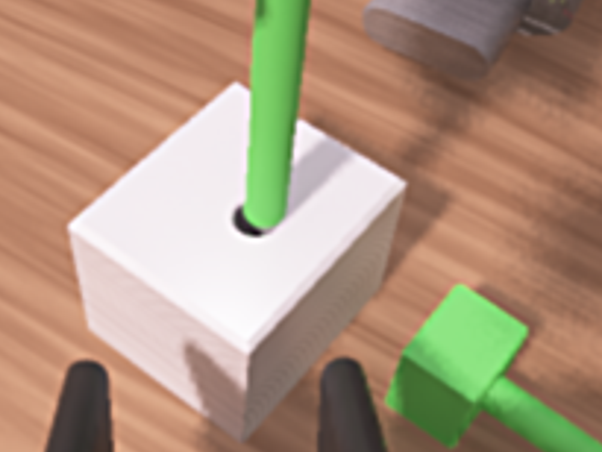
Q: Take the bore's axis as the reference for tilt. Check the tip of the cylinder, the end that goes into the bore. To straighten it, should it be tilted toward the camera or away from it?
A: Toward the camera

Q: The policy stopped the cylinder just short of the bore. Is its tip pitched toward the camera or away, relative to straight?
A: Its tip is pitched away from the camera.

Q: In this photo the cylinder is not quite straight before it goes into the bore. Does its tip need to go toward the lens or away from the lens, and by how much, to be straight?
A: Toward the lens, 3°

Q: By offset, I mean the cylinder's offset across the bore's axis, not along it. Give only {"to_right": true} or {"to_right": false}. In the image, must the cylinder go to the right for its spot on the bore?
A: {"to_right": false}
